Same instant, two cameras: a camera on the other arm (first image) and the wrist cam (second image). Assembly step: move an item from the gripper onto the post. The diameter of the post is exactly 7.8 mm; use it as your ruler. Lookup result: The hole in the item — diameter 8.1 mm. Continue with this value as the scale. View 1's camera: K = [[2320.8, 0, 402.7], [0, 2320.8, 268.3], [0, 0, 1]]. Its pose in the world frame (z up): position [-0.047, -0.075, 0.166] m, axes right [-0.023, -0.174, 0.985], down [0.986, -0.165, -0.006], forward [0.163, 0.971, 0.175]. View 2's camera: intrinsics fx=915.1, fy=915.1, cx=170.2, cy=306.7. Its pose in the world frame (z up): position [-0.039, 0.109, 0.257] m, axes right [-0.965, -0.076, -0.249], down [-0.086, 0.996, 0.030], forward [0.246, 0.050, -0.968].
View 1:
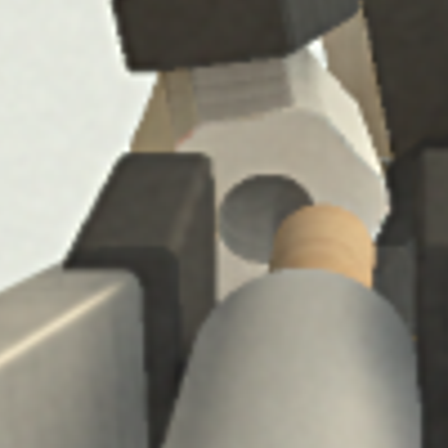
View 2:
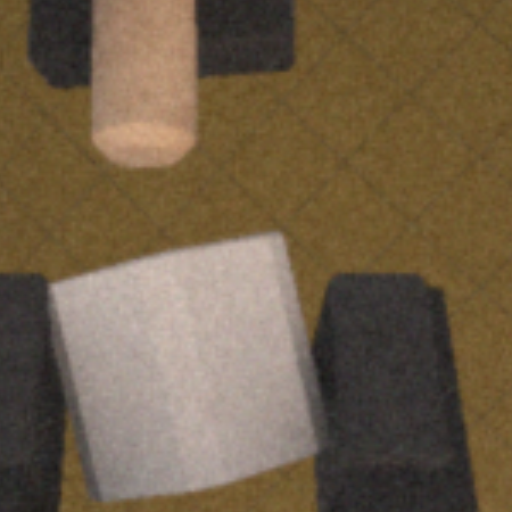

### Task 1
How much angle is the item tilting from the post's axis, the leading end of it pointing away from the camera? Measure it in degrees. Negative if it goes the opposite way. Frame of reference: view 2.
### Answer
-7
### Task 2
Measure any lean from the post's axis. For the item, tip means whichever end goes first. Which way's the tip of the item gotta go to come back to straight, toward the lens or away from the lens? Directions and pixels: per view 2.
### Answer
Away
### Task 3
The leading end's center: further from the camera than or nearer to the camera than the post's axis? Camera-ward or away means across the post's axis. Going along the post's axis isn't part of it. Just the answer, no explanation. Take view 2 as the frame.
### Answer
further
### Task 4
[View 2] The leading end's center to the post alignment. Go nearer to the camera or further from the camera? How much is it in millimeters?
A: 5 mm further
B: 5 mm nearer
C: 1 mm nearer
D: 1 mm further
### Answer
B
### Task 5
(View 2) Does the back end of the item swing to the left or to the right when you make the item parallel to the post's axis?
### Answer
left
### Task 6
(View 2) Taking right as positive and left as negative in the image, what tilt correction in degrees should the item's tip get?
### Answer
14°
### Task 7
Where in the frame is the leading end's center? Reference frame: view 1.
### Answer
(266, 219)
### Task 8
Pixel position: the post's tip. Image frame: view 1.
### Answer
(323, 249)
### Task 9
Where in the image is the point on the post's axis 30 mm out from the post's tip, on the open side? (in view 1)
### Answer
(337, 158)
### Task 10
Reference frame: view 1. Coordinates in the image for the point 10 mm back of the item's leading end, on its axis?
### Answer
(253, 166)
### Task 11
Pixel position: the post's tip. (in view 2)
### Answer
(143, 156)
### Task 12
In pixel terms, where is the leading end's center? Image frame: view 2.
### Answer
(163, 263)
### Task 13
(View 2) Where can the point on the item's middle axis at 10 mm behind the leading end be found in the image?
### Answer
(192, 387)
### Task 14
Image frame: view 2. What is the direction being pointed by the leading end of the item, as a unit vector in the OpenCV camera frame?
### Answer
[-0.23, -0.97, 0.02]
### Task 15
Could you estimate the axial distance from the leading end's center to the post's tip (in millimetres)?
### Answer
7
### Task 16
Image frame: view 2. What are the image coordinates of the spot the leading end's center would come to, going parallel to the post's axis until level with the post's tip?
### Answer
(163, 175)
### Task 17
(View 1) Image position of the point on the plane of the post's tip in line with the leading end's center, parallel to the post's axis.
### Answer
(260, 243)
